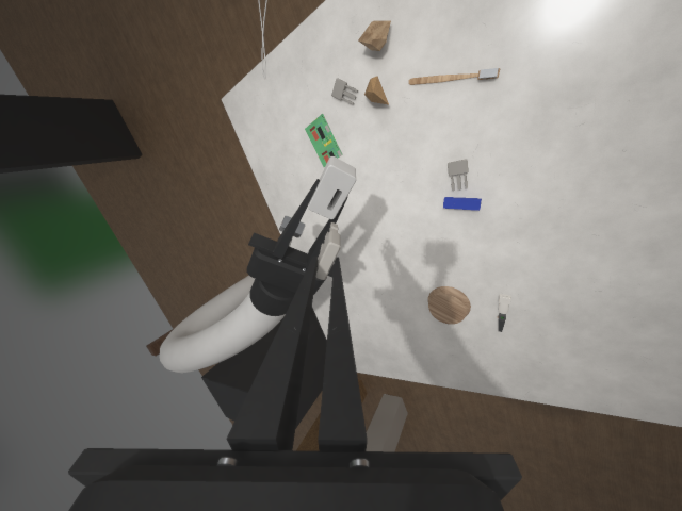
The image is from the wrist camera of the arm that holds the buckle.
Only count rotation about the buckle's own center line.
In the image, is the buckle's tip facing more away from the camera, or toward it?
away

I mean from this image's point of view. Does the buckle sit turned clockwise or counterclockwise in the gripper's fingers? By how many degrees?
clockwise, 23°

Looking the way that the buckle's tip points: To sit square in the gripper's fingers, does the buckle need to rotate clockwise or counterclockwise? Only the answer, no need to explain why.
counterclockwise

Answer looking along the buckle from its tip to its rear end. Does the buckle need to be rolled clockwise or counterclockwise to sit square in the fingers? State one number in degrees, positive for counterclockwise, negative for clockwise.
-23
